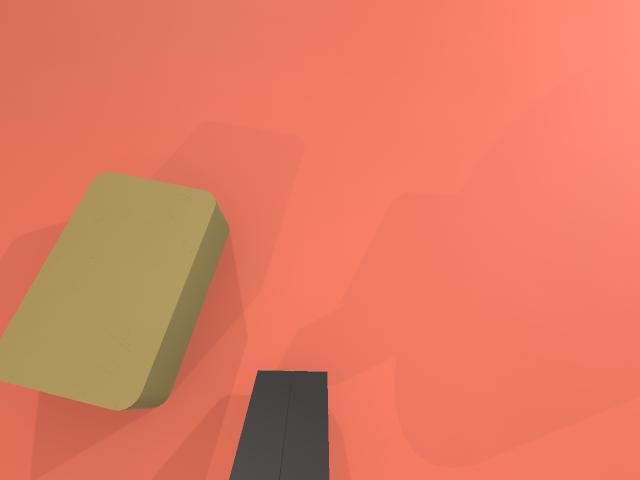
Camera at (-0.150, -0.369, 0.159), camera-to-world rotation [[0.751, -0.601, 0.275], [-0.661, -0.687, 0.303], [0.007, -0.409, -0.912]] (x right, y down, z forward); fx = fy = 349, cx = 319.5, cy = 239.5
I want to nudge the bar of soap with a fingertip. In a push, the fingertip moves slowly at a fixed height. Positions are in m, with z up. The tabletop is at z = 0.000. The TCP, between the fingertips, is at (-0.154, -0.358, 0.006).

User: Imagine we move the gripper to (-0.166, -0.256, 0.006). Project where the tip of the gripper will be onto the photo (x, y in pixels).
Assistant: (140, 228)

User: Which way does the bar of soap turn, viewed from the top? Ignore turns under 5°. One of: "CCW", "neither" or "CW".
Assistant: CCW
